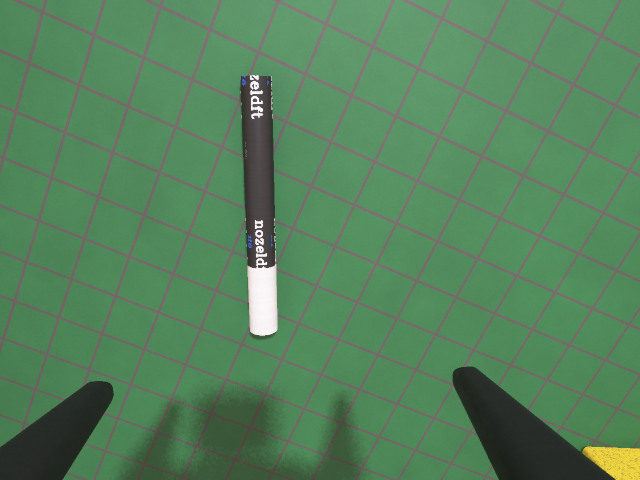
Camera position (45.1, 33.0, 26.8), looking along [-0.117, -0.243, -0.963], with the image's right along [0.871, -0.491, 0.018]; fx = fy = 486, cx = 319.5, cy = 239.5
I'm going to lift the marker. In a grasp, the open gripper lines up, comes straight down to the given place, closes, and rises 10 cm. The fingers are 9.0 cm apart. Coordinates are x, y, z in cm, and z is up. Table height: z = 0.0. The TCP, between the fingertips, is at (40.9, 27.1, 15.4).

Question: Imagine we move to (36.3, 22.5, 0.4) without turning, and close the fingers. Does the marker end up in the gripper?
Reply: No
